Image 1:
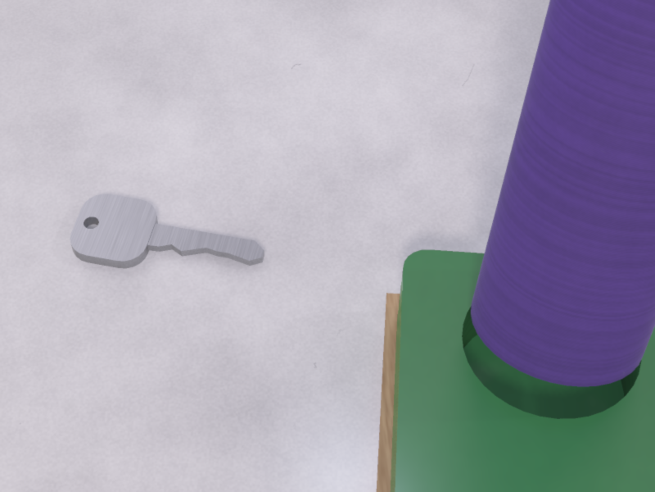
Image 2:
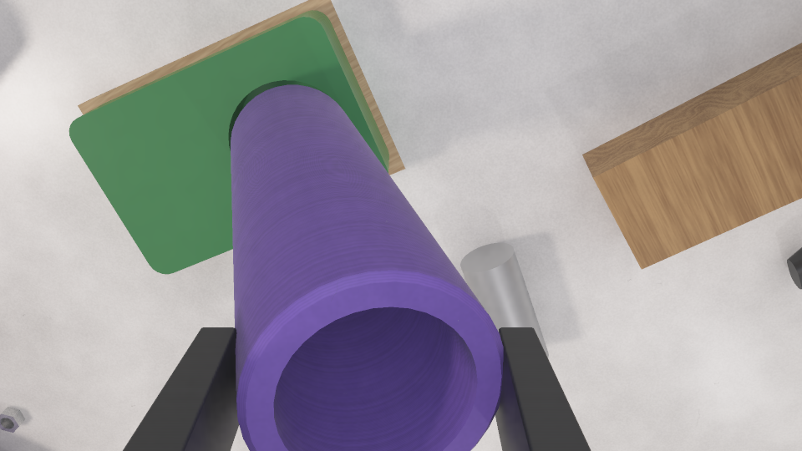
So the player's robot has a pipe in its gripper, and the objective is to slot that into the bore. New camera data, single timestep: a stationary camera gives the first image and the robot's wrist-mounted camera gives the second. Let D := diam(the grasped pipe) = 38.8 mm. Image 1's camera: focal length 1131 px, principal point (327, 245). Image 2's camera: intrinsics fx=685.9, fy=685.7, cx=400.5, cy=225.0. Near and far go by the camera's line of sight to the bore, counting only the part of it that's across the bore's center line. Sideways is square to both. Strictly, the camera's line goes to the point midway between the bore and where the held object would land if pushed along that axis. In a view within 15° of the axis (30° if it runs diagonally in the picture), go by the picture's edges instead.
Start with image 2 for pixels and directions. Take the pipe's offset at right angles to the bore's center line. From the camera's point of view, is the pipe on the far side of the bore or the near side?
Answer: The near side
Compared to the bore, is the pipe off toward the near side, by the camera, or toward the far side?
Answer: Toward the near side, 0.9 mm.
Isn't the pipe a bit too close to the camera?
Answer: Yes
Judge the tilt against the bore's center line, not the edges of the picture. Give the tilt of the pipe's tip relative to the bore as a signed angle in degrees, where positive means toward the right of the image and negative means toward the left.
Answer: -11°
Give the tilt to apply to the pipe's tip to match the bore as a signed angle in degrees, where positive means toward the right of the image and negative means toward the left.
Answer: +11°
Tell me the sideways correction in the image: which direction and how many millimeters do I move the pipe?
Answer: Left, 1.4 mm
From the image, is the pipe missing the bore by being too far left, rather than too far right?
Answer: No
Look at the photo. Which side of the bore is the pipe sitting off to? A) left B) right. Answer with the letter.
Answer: B
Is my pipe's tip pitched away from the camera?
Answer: Yes.
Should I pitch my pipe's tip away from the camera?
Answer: No.
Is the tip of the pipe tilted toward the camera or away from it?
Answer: away
